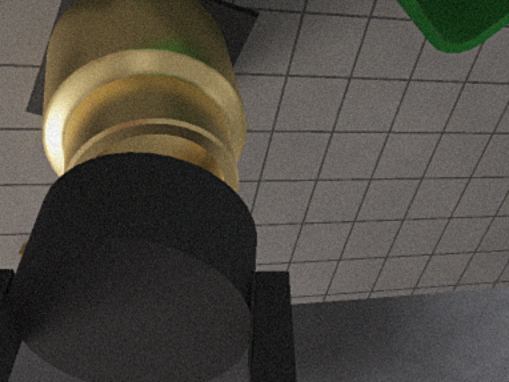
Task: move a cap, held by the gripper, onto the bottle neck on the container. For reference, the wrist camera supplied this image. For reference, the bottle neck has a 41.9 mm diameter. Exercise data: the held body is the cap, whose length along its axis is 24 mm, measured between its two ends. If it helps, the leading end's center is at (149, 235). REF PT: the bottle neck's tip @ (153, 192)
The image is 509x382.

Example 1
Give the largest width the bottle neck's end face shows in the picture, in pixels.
169 px
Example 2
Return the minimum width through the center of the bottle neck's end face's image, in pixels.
127 px
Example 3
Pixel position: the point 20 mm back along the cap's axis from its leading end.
(134, 307)
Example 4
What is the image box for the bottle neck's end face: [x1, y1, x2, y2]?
[67, 123, 236, 250]
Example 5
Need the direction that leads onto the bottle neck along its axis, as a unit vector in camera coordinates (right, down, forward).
[-0.19, -0.66, 0.73]
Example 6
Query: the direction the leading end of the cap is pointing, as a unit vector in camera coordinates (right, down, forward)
[0.02, -0.67, 0.74]
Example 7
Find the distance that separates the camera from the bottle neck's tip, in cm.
17.7 cm
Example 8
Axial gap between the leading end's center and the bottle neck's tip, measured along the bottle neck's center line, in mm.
20.3 mm
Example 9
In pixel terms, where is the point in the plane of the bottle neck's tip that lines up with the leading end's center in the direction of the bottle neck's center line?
(144, 175)
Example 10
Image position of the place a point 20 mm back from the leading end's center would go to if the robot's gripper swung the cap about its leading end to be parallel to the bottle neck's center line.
(156, 306)
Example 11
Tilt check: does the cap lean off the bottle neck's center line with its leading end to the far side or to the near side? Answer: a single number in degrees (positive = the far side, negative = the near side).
-1
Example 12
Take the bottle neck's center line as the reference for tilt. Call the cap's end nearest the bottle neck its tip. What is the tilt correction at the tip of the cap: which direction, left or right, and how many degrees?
Left, 12°
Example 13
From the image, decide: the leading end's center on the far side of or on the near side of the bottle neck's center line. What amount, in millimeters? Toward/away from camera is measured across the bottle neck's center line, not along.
near side, 5.3 mm
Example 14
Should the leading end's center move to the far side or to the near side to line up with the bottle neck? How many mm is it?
far side, 5.3 mm
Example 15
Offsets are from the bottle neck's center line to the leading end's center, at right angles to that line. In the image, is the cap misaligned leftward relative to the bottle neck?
Yes
